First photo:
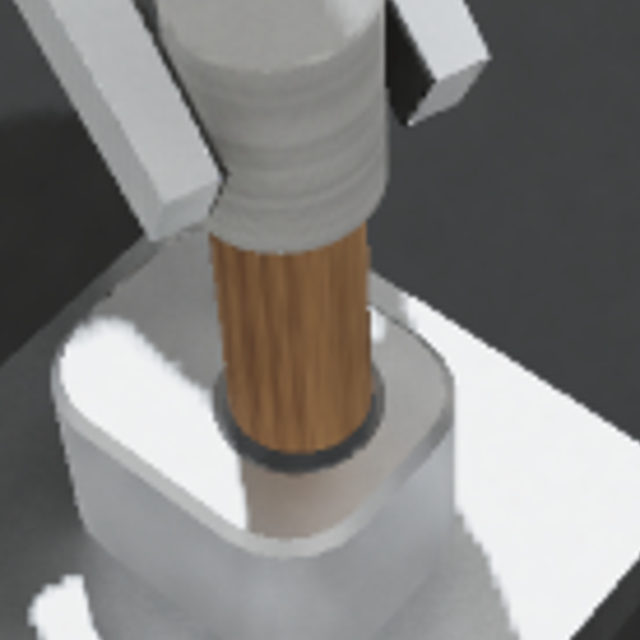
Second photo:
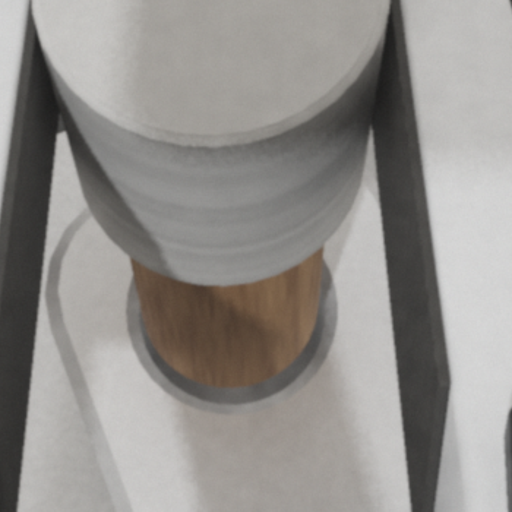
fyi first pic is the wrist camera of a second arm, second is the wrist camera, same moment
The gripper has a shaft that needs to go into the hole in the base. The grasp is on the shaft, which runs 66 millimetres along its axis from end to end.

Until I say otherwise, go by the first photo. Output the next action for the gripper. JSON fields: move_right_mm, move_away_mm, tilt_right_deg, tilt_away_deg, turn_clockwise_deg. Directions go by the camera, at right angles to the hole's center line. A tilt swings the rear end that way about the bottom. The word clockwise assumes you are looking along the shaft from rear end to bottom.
{"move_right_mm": -0.3, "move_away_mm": 0.1, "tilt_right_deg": 0, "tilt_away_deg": 0, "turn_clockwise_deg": 0}
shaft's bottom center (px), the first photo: (300, 391)
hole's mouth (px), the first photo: (298, 399)
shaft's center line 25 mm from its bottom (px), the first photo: (289, 255)
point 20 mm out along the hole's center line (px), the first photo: (289, 294)
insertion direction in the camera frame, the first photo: [0.02, 0.65, 0.76]
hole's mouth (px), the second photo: (232, 308)
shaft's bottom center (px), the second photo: (229, 299)
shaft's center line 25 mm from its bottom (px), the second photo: (224, 209)
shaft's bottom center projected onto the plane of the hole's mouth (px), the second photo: (230, 305)
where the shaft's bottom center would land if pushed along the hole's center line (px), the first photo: (301, 400)
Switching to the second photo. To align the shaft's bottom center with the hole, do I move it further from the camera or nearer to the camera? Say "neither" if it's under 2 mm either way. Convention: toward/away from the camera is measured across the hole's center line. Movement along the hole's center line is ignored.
neither
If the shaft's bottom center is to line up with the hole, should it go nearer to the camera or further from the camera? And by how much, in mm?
0.3 mm nearer
